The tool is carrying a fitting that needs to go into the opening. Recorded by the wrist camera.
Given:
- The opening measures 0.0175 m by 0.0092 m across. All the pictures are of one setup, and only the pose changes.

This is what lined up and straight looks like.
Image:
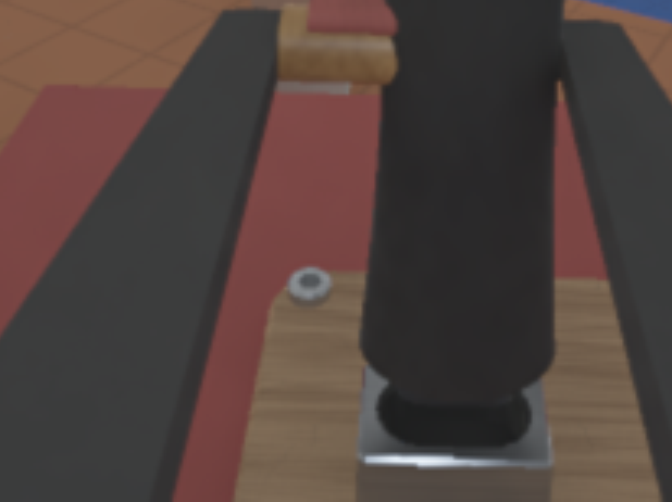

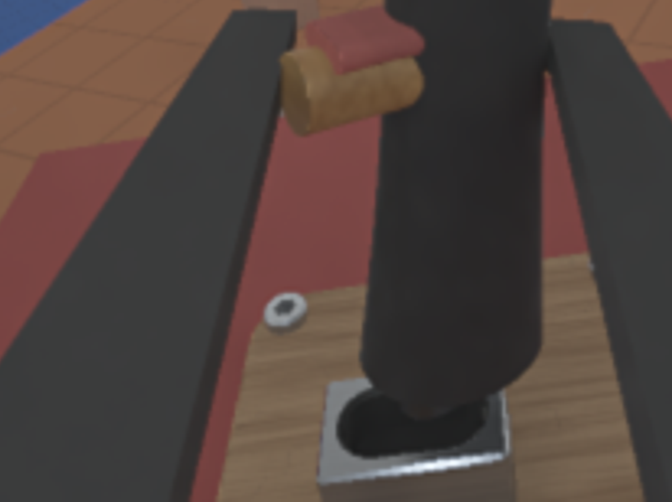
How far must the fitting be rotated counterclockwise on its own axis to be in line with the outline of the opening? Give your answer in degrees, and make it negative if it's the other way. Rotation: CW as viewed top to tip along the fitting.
-31
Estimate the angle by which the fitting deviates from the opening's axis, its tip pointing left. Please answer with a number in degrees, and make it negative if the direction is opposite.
+11
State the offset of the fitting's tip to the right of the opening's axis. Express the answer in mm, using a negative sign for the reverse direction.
+5

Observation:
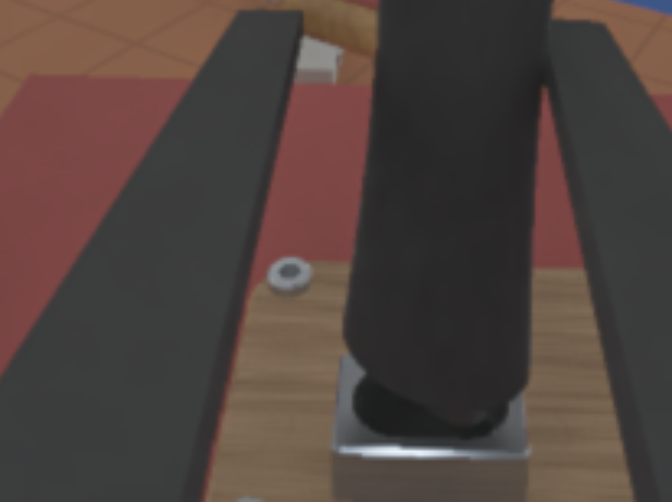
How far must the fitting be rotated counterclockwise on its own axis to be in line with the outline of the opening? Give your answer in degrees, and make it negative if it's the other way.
+28
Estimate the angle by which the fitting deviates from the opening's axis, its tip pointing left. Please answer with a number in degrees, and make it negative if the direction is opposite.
+2

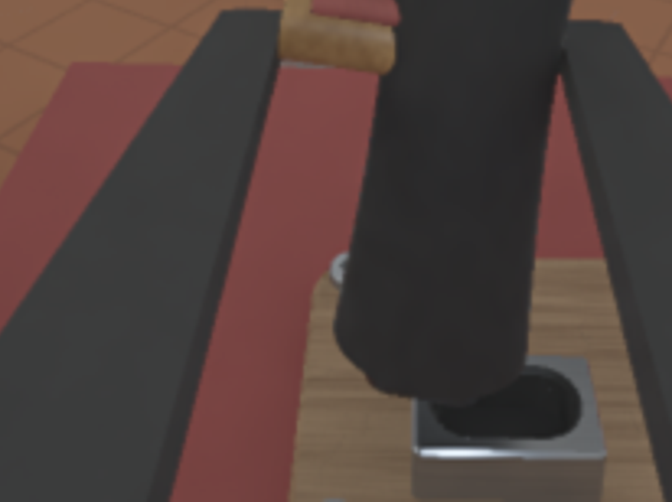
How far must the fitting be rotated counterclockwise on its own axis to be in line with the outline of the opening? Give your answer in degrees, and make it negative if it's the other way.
+5
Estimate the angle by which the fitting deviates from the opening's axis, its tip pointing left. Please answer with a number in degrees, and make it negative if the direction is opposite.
+5
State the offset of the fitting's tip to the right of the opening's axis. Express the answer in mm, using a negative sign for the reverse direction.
-10

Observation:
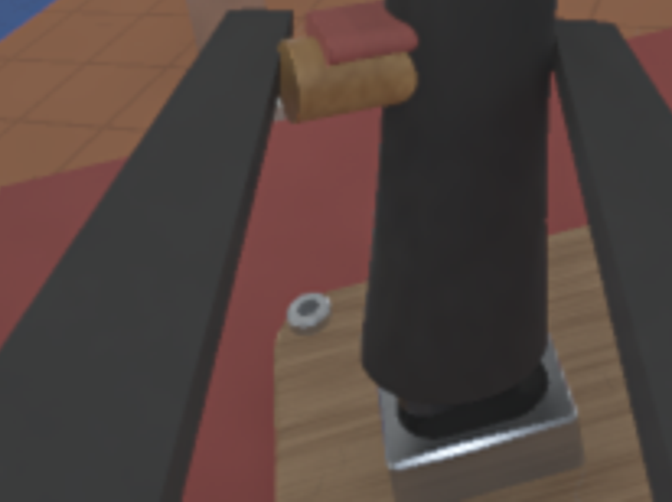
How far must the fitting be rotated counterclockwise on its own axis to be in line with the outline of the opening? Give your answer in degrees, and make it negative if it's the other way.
-16
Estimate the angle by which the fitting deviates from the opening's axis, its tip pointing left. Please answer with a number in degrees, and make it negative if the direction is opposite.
+12
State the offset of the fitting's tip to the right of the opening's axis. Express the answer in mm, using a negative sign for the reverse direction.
-2

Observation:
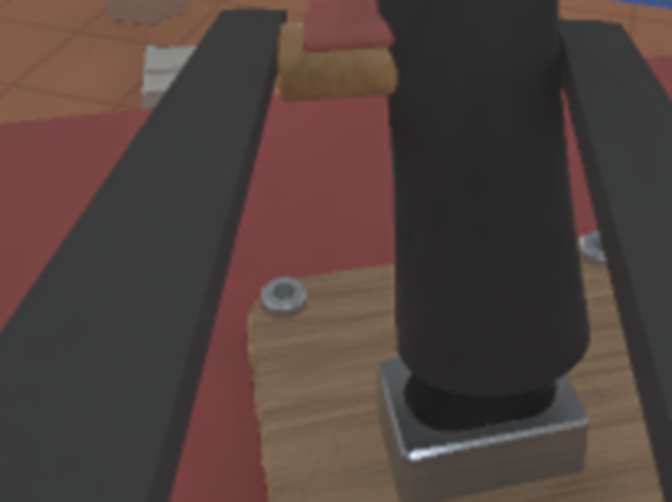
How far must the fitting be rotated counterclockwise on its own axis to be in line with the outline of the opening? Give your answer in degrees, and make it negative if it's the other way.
+15
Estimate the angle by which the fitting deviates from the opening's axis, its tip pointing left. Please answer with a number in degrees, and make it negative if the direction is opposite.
-6
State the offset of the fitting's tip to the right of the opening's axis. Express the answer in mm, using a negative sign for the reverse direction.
+2

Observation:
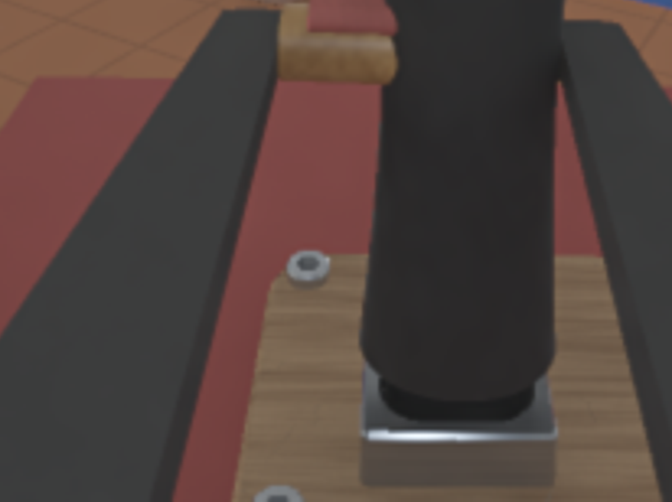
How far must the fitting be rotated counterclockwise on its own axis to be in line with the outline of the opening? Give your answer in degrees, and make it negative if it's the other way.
+1
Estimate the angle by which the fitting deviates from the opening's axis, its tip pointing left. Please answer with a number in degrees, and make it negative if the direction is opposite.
+1
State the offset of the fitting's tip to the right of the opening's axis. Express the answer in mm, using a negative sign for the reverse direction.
0
